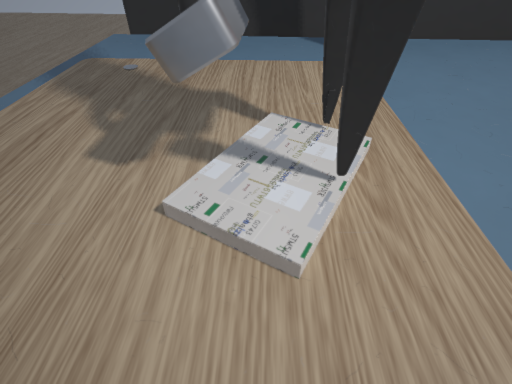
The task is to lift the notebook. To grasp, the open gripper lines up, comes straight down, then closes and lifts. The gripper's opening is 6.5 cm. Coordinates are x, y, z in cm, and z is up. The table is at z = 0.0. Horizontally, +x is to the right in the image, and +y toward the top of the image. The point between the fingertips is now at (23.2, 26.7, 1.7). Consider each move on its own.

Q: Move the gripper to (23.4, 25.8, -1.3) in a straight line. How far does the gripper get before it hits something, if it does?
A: About 0.6 cm

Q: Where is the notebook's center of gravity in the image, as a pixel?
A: (281, 172)

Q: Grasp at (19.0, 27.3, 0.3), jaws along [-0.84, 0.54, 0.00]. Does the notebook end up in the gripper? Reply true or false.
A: false

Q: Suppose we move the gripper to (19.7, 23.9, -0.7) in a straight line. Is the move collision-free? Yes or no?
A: No

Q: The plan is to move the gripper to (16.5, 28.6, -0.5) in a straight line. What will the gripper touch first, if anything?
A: The notebook
